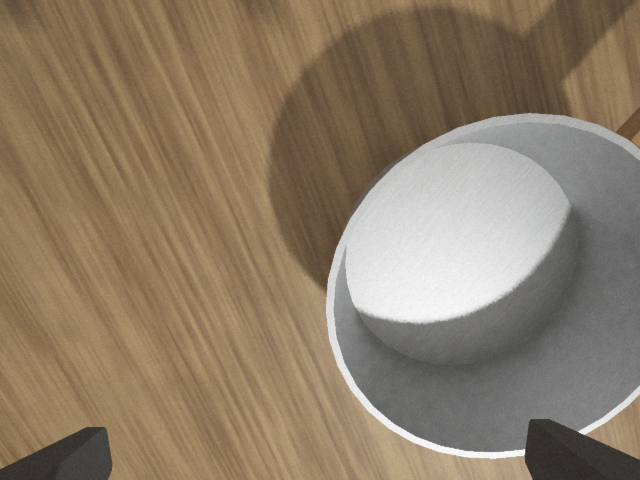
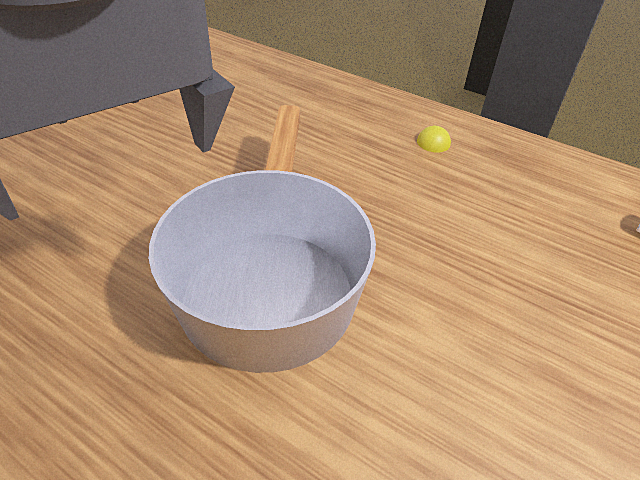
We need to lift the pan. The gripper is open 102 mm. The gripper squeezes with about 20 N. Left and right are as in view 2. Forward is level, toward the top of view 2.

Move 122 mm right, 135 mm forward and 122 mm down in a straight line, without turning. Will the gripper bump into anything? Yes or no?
No
